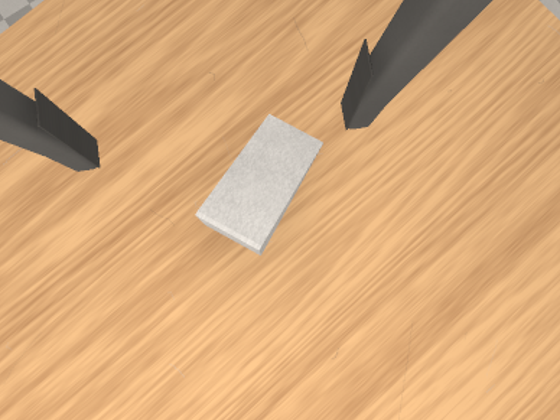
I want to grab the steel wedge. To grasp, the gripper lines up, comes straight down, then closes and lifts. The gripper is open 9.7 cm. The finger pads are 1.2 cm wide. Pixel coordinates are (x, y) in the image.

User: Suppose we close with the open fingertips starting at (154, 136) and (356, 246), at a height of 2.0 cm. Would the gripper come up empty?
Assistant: No.
